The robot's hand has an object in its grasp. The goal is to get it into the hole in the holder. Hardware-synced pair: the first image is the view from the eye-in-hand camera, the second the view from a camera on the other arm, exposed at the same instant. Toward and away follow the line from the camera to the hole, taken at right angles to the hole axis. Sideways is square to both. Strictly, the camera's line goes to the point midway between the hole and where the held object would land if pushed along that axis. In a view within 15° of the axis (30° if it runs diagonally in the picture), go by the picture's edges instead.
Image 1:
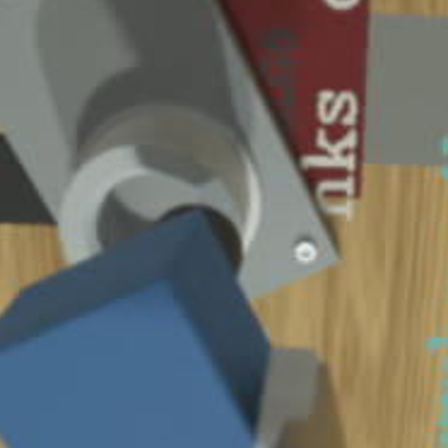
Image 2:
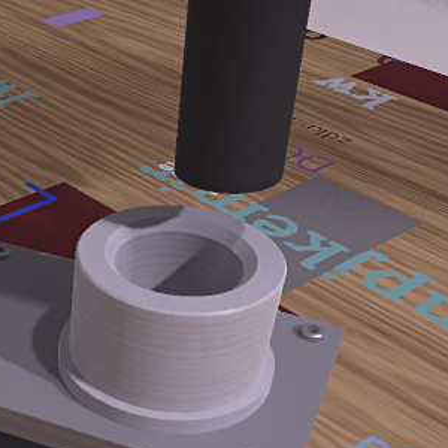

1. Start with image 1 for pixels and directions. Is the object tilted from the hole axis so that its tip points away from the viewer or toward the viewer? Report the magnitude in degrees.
3 deg away

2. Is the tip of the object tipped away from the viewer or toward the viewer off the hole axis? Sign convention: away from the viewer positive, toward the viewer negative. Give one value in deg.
3

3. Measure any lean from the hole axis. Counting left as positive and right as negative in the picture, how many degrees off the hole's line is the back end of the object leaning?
2°

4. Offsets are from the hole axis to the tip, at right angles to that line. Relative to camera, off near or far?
Near

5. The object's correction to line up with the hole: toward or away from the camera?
Away

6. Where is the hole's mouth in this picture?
(150, 232)

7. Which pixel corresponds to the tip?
(195, 250)

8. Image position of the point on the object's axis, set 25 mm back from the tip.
(175, 293)

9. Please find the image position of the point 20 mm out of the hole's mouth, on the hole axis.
(132, 269)

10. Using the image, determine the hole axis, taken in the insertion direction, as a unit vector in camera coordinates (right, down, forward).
[0.02, -0.44, 0.90]

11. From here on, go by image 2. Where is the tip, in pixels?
(227, 170)

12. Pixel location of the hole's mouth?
(180, 254)

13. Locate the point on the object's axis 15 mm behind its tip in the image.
(238, 81)

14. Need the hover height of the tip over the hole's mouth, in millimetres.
12.0

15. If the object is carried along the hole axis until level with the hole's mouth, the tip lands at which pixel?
(216, 233)

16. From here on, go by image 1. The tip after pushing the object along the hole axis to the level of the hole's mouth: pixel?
(202, 229)

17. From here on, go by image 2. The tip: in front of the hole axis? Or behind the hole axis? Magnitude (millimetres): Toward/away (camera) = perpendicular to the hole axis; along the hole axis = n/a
8.7 mm behind
